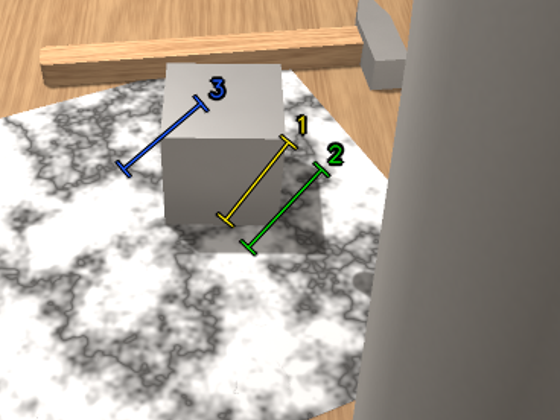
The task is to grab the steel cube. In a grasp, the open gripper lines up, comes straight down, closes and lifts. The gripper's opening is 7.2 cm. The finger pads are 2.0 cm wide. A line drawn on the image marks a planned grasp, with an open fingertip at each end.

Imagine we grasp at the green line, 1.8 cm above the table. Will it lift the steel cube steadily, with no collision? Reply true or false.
false
